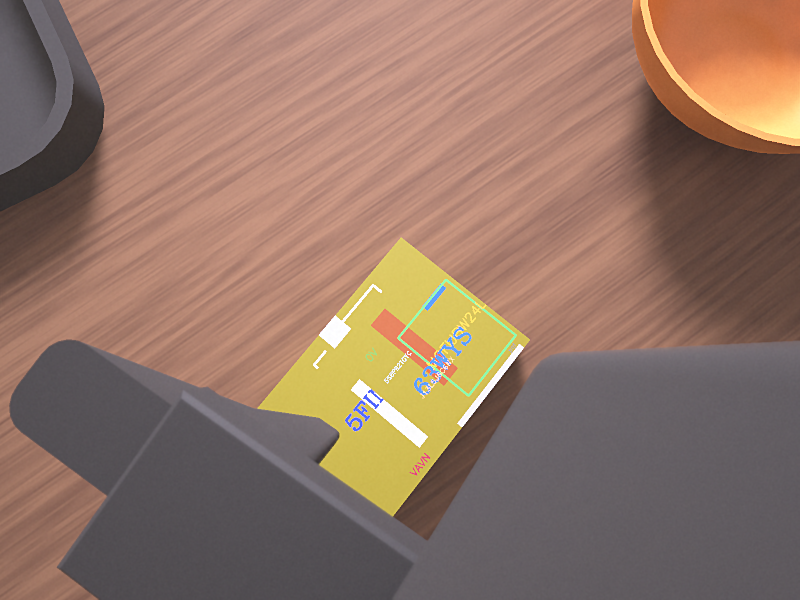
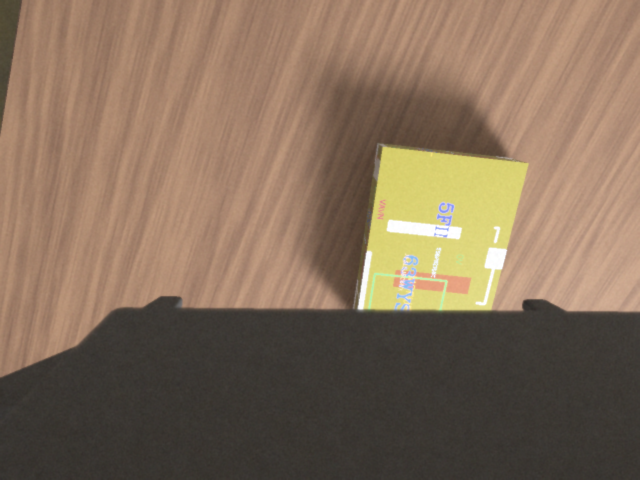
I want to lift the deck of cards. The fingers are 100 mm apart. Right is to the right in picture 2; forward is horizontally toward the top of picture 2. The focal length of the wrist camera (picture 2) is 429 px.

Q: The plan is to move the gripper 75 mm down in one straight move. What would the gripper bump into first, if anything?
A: Nothing

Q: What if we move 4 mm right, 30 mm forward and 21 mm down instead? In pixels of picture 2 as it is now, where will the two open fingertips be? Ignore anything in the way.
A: [205, 187] and [518, 189]

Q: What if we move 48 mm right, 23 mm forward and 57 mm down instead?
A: [339, 186] and [586, 188]

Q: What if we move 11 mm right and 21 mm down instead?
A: [232, 274] and [525, 276]

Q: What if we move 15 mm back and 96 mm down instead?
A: [242, 245] and [434, 247]
